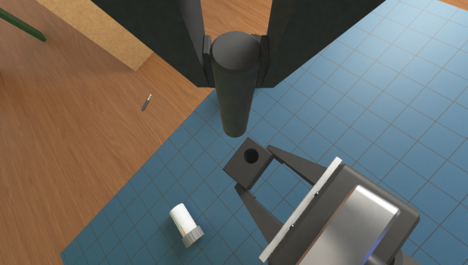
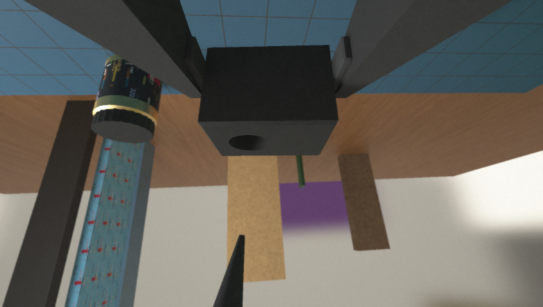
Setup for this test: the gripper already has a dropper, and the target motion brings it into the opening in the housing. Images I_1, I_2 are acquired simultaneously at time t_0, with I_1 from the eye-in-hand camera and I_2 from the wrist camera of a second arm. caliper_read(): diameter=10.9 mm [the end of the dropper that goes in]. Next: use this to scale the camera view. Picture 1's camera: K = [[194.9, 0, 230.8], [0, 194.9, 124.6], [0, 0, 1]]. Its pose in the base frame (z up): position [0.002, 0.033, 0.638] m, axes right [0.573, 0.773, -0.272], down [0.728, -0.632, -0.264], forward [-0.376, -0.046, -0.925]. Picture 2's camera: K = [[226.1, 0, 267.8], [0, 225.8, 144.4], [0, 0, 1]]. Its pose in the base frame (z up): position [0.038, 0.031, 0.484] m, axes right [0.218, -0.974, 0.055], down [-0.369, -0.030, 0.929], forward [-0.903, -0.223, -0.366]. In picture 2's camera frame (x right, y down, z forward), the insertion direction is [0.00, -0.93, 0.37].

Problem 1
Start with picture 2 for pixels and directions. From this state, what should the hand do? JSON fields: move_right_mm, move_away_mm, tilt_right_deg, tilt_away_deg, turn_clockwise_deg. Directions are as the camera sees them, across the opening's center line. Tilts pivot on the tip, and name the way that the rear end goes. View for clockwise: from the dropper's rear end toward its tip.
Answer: {"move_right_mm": 1.4, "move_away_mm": -14.9, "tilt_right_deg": 9, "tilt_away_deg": 9, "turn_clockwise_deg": 0}
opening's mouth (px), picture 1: (251, 155)
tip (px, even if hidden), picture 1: (234, 136)
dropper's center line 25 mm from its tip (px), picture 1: (234, 127)
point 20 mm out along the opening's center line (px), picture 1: (247, 152)
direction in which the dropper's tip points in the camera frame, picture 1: [0.01, 0.31, 0.95]
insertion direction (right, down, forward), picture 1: [0.23, 0.31, 0.92]
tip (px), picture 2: (242, 235)
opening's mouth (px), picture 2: (249, 143)
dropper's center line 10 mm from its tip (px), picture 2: (236, 266)
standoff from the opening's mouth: 30.0 mm
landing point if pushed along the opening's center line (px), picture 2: (245, 156)
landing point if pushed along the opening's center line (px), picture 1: (241, 144)
